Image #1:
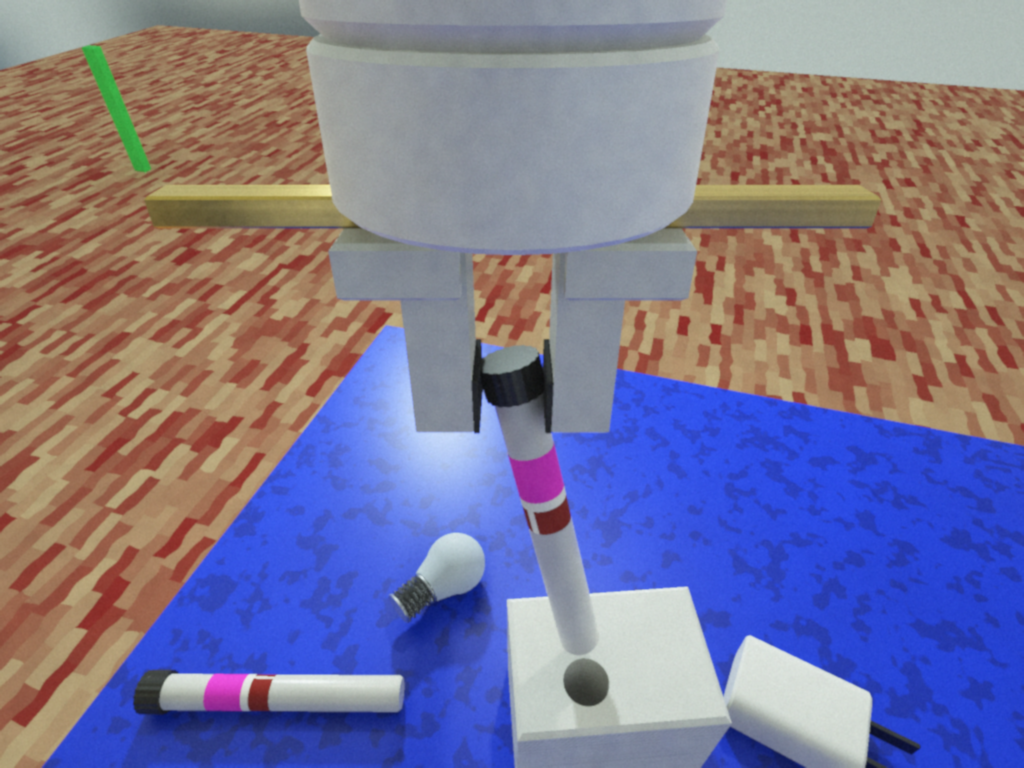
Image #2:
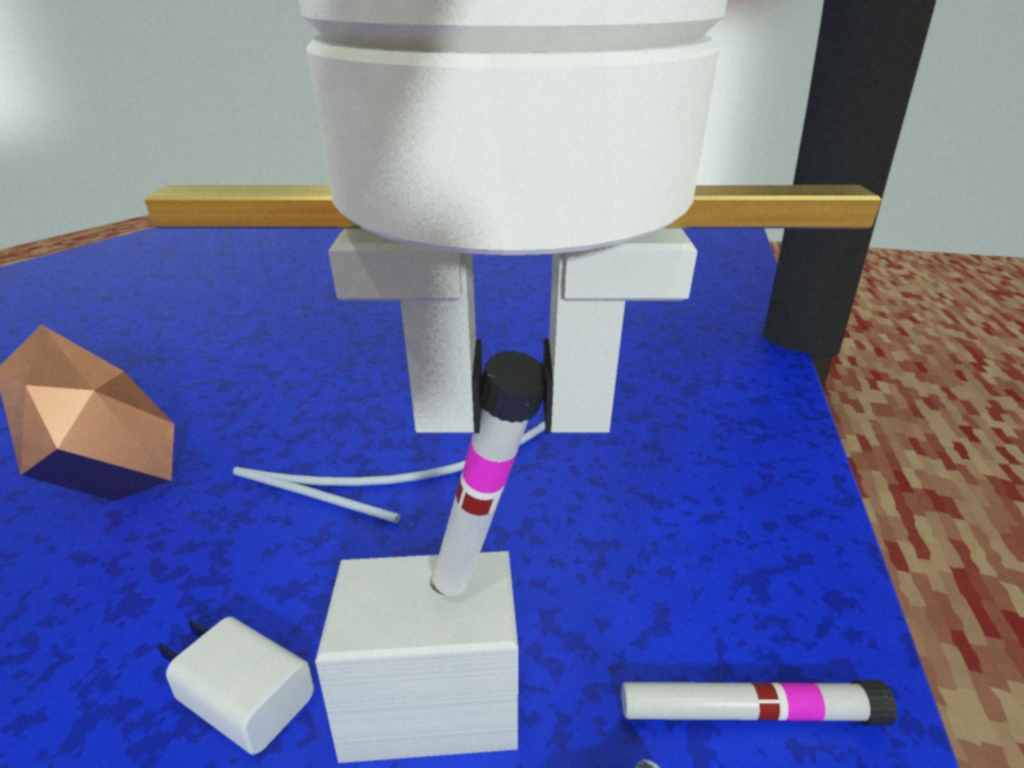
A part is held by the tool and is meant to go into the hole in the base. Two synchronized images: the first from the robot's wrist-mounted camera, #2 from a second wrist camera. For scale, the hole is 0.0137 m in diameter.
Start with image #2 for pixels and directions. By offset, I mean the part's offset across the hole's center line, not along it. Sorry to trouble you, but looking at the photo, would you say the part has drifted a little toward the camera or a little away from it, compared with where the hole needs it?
toward

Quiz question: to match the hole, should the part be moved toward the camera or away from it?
Away from it

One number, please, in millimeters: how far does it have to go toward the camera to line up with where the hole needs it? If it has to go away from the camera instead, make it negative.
-9 mm

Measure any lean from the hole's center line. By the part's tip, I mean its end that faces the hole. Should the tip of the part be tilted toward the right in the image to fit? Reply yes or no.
yes

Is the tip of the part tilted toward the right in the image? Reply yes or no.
no

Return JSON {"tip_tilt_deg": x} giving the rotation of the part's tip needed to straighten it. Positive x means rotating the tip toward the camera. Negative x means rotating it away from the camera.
{"tip_tilt_deg": 17}
